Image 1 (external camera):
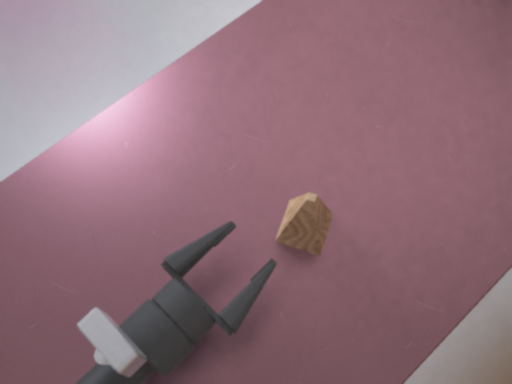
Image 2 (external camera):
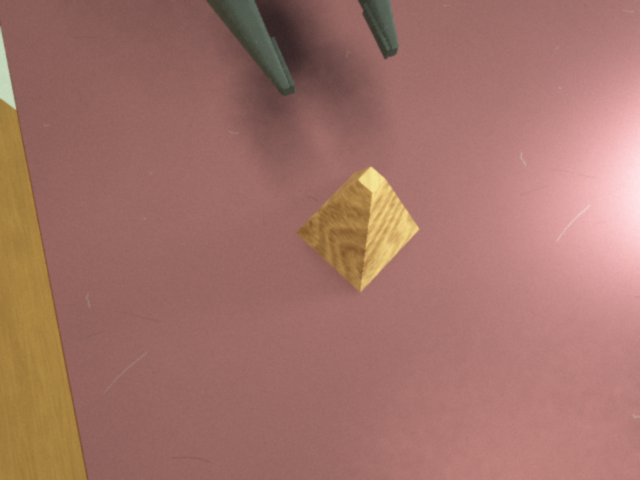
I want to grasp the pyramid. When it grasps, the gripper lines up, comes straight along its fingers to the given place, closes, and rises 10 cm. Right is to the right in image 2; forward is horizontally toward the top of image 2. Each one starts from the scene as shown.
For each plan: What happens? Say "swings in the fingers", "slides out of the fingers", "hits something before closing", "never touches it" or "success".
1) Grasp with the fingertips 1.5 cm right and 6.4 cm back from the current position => slides out of the fingers
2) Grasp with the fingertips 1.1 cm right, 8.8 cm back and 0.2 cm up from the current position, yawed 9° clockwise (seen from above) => success
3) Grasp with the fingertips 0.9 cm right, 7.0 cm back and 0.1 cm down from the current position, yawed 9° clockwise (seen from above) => slides out of the fingers
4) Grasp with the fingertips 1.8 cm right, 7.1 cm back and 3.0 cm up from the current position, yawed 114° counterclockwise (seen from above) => success
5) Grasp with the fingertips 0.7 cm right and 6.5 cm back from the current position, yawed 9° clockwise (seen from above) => slides out of the fingers
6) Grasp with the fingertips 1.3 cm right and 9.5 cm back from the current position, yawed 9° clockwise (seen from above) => success
